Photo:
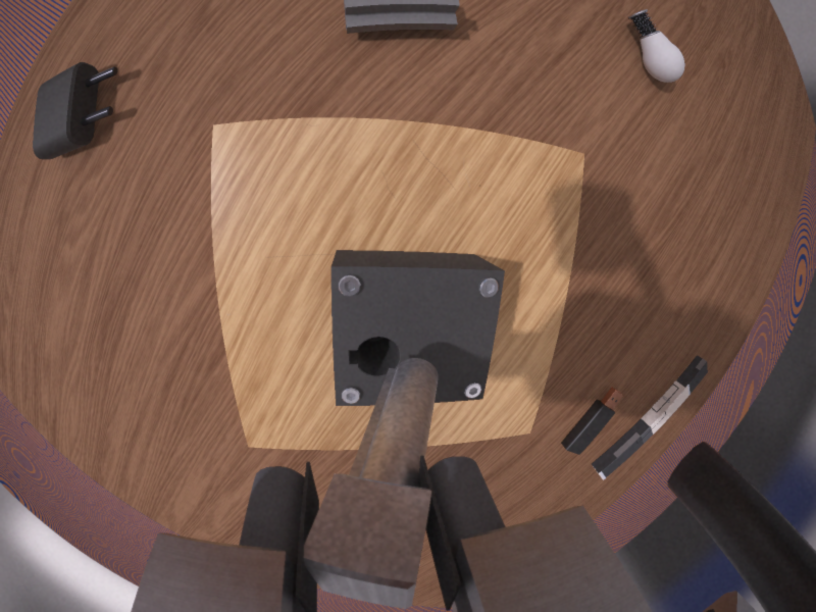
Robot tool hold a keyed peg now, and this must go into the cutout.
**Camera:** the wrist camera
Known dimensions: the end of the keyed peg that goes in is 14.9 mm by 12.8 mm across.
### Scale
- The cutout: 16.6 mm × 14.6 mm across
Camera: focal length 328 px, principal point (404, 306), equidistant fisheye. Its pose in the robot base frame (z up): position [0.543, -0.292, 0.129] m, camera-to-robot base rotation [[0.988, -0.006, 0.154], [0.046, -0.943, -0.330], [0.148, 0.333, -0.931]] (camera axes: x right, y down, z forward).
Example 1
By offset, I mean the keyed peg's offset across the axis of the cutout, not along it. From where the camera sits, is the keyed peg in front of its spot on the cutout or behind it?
behind
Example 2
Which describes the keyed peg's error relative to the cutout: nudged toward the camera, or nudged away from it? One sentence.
It's nudged away from the camera.
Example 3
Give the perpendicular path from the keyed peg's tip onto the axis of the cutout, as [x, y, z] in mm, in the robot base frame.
[-10.6, -0.1, 0.0]
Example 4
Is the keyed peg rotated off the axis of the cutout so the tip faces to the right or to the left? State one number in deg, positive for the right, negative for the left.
19
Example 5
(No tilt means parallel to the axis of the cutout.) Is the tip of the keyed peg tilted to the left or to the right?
The tip is tilted to the right.
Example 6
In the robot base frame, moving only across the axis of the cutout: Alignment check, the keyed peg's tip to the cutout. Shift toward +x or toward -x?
-x
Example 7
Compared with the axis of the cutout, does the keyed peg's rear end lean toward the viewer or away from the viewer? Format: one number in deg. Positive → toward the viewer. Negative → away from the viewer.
-2
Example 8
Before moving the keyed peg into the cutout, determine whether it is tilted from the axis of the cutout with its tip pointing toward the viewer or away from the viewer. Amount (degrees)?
toward, 2°
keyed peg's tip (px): (416, 375)
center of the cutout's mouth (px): (378, 357)
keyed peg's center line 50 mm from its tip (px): (377, 528)
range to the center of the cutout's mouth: 10.8 cm
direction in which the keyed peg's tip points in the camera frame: [0.18, -0.42, 0.89]
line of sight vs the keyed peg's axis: 38°
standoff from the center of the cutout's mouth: 12.5 mm
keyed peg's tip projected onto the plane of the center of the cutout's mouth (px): (410, 356)
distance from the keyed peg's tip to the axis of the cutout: 10.6 mm
